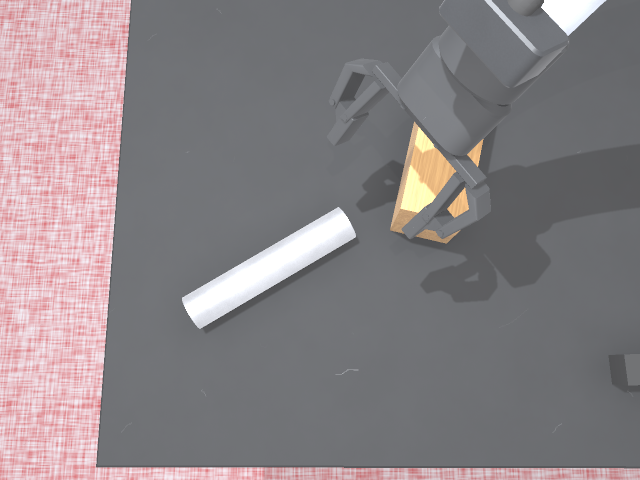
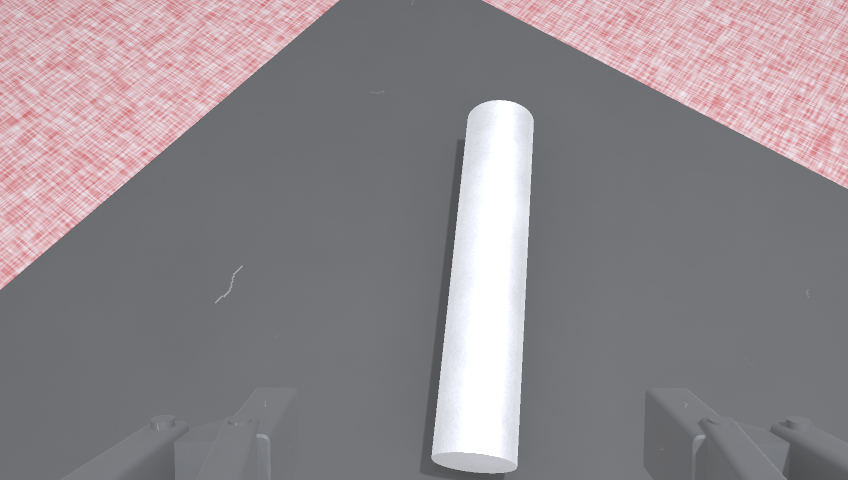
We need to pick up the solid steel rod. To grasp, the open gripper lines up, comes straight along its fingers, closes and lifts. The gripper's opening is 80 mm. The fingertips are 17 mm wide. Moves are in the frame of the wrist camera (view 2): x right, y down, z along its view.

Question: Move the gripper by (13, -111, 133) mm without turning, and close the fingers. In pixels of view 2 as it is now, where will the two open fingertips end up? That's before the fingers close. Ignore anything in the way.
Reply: (385, 80) and (574, 80)

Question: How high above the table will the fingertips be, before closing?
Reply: 64 mm

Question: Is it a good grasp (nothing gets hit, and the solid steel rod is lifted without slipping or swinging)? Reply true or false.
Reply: false

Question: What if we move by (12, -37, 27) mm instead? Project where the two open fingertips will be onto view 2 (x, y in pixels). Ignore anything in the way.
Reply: (362, 264) and (658, 265)

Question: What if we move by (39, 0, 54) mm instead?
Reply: (455, 381) and (713, 381)
